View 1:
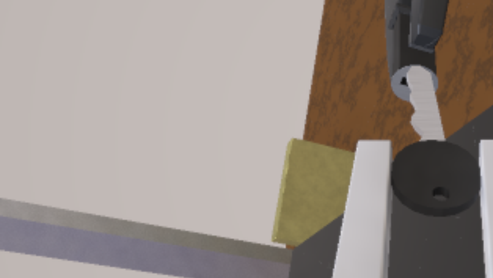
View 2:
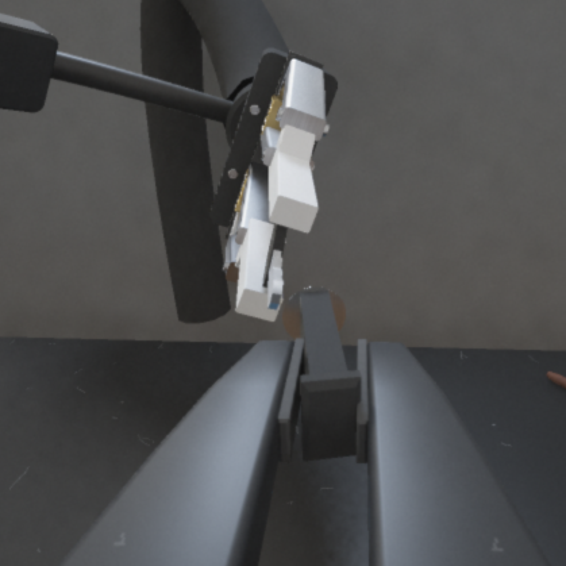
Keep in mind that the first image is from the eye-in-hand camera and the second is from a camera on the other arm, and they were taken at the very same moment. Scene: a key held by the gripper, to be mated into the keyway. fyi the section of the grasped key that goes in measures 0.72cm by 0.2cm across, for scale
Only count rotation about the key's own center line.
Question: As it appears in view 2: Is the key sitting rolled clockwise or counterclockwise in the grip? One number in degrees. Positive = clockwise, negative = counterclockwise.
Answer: -6.9
